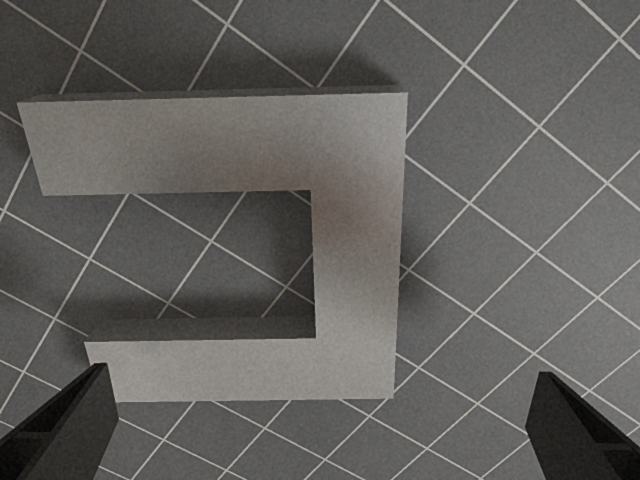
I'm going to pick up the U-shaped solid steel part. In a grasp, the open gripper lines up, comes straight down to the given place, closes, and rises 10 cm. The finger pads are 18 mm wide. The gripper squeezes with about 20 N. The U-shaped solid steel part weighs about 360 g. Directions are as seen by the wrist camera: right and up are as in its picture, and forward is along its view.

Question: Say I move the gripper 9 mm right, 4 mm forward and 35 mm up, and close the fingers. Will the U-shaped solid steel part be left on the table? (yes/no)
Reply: no

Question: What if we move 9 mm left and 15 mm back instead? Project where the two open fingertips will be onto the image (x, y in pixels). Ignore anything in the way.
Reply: [40, 413] and [517, 422]

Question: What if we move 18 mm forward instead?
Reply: [140, 372] and [504, 379]

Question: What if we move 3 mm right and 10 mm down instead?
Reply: [126, 432] and [545, 440]

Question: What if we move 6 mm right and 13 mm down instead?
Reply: [138, 445] and [557, 453]
